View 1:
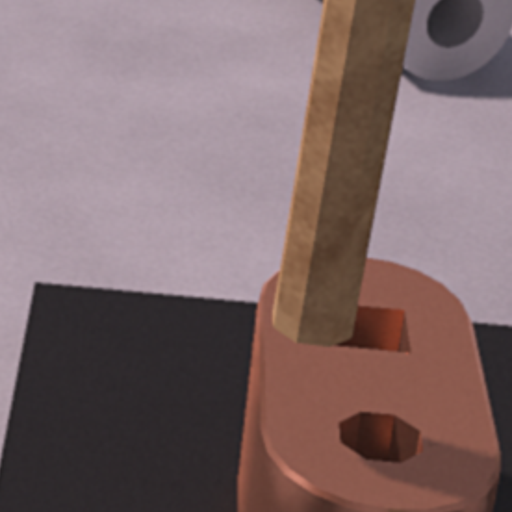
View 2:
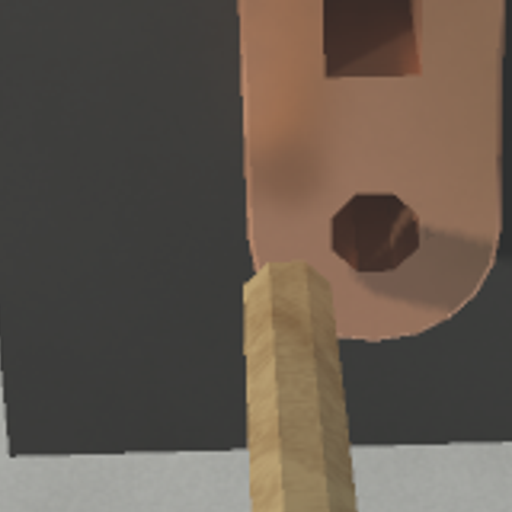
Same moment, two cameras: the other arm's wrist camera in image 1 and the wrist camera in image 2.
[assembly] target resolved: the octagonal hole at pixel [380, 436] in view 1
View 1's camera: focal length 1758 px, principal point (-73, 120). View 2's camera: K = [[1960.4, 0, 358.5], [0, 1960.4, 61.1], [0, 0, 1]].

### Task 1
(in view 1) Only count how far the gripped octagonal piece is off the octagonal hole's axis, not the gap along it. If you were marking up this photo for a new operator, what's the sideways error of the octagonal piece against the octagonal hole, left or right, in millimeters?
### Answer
Left, 7.3 mm
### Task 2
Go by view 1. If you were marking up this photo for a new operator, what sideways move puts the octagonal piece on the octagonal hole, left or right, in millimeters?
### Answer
Right, 7.3 mm
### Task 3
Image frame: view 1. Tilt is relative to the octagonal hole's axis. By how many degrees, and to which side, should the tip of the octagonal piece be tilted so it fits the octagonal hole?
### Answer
2° to the right
